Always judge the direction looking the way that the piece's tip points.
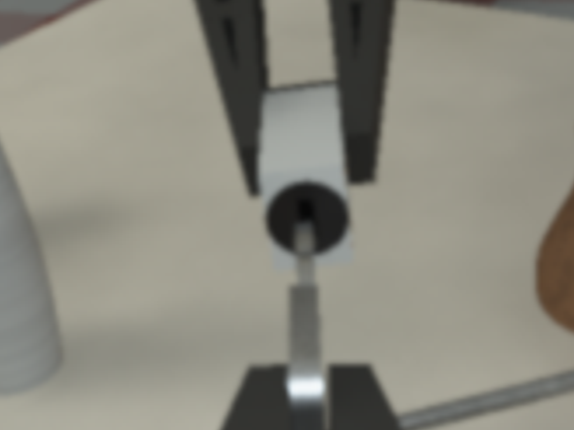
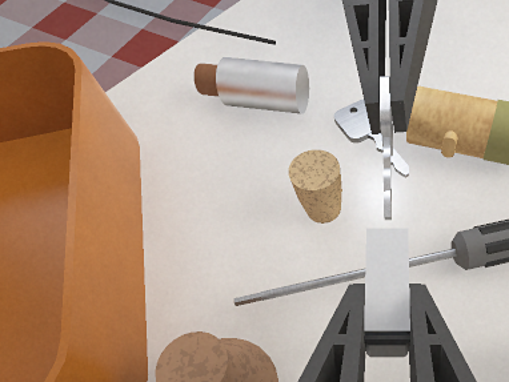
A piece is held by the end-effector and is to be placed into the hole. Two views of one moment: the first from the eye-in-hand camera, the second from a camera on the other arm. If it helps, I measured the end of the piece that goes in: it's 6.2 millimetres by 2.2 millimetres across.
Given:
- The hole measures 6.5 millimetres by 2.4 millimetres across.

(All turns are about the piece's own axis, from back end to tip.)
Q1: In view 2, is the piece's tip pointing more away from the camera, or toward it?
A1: toward

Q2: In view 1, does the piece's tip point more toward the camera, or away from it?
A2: away
